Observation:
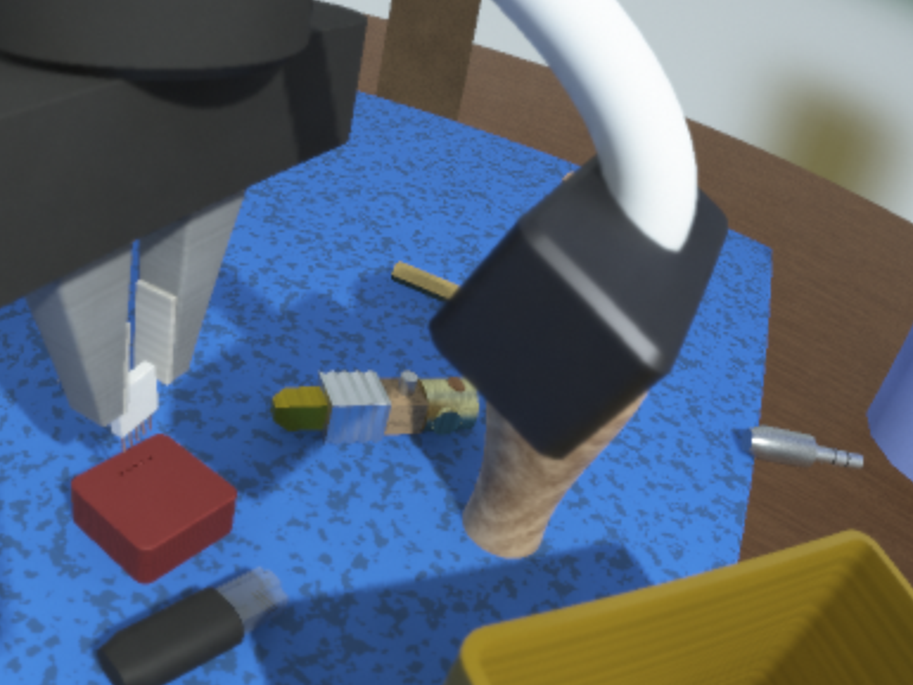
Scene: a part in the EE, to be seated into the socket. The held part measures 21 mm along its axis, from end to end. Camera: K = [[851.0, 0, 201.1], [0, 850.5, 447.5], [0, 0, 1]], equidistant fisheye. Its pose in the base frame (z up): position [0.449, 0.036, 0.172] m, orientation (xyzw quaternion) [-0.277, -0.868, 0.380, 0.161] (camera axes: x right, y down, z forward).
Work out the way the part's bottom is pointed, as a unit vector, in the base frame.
[-0.12, -0.01, -0.99]
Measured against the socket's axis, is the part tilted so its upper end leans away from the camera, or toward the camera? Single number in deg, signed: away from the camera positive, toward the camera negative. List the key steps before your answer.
Bottom at (137, 439)
20 mm back along its center line: (131, 381)
If it were straight, that would be at (139, 377)
The difference has a component of 4.0 px toward the camera
At about 2.47 px/mm, that's 4.0 / 2.47 = 1.6 mm
Its upper end leans asin(1.6 / 20) = 5° that way, so its bottom points away from the camera
Final answer: -5
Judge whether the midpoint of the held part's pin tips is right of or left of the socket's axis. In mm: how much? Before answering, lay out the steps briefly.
Bottom at (137, 439), socket at (135, 465)
Gap along the axis ≈ 13.3 mm
Pushed straight in, it lands at (136, 476)
Its miss has a component of 1.3 px right
Scale that way ≈ 3.69 px/mm
Offset = 1.3 / 3.69 = 0.4 mm
Final answer: 0.4 mm right
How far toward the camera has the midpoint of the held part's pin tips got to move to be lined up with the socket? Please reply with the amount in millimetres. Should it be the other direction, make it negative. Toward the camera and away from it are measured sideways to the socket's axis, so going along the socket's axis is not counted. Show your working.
Bottom at (137, 439), socket at (135, 465)
Gap along the axis ≈ 13.3 mm
Pushed straight in, it lands at (136, 476)
Its miss has a component of 11.7 px toward the camera
Scale that way ≈ 2.52 px/mm
Offset = 11.7 / 2.52 = 4.6 mm
Final answer: -4.6
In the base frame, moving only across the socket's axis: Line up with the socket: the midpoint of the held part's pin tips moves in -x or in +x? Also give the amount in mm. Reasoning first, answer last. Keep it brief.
Move right ≈ -0.4 mm, along [-0.82, 0.57, 0.00]
Move away from the camera ≈ 4.6 mm, along [-0.57, -0.82, 0.00]
x: -0.4 × -0.82 + 4.6 × -0.57 = -2.3 mm
Final answer: 2.3 mm -x
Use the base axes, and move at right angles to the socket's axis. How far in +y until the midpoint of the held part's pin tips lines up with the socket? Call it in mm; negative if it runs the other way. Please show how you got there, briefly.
Move right ≈ -0.4 mm, along [-0.82, 0.57, 0.00]
Move away from the camera ≈ 4.6 mm, along [-0.57, -0.82, 0.00]
y: -0.4 × 0.57 + 4.6 × -0.82 = -4.0 mm
Final answer: -4.0
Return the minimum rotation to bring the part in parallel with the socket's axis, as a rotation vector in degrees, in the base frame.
[1, -7, 0]
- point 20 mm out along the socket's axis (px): (136, 408)
